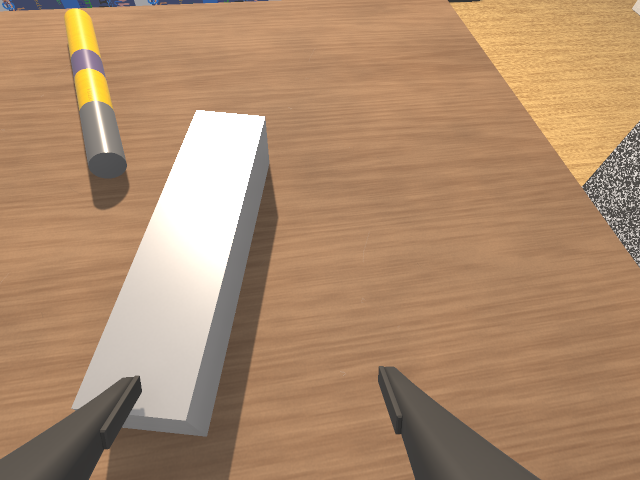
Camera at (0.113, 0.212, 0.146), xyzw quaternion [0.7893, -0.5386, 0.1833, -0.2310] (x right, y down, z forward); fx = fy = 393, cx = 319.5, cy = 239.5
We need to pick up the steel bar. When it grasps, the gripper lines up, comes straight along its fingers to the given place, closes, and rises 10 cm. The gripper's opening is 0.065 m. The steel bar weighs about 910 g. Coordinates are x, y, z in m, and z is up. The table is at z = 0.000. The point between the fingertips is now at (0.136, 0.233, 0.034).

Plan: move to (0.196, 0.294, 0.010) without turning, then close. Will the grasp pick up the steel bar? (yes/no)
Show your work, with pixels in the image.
Open fingertips: (121, 211) and (273, 209)
Their height above the table: 0.010 m
Way in: clear.
The fingers overlap it by 0.033 m from their tips.
Width at the pads: 0.032 m
Once gripped, the pads press on it head-on.
Weight: about 910 g
Center of mass: (200, 247)
The pads can hold that.
Answer: yes

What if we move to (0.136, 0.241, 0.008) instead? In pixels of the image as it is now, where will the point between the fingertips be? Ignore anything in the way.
(246, 390)

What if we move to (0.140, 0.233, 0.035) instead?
(266, 365)

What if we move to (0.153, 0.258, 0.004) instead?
(227, 332)

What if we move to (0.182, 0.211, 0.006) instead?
(371, 306)

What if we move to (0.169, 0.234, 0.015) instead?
(303, 306)

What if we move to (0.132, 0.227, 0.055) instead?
(270, 383)

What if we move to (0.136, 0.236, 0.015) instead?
(259, 391)

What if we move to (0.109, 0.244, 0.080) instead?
(91, 445)
